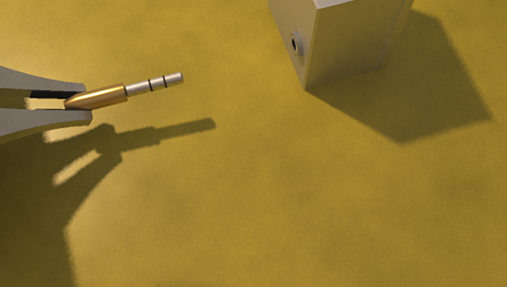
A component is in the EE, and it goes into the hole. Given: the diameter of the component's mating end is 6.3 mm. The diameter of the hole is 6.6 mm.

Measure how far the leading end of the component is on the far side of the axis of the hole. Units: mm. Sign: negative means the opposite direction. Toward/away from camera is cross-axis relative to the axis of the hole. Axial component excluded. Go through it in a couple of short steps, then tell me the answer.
Leading end at (183, 77), hole at (294, 44)
Gap along the axis ≈ 60.5 mm
Pushed straight in, it lands at (295, 47)
Its miss has a component of 0.5 px to the near side
Scale that way ≈ 0.5 px/mm
Offset = 0.5 / 0.5 = 1.0 mm
Answer: -1.0
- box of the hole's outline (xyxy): [291, 38, 296, 50]
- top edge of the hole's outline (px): (292, 38)
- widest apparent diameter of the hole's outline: 13 px
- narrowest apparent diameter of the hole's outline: 3 px
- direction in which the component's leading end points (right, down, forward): [0.96, -0.26, 0.07]
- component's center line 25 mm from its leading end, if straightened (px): (135, 89)
